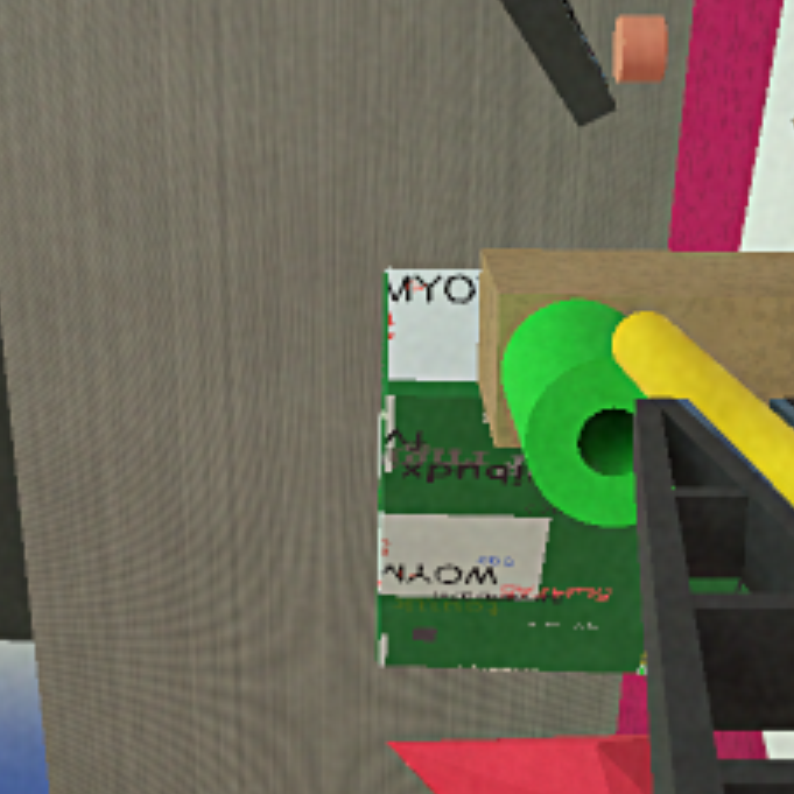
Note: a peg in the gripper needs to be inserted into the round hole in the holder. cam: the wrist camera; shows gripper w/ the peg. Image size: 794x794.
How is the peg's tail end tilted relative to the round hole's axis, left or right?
right

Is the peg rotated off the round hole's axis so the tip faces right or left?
left

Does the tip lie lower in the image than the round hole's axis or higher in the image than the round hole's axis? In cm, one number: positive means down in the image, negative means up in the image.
-1.0

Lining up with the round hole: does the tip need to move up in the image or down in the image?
down

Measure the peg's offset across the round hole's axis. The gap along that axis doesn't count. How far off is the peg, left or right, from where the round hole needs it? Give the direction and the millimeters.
3 mm right
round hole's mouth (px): (613, 442)
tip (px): (645, 343)
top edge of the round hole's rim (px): (614, 408)
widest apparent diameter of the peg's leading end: 67 px
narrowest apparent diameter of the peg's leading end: 63 px
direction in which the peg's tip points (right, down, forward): [0.00, -0.18, 0.98]
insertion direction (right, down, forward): [0.08, -0.16, 0.98]
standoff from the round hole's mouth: 0.0 cm
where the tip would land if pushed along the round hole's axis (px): (644, 342)
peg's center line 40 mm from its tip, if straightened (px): (739, 469)
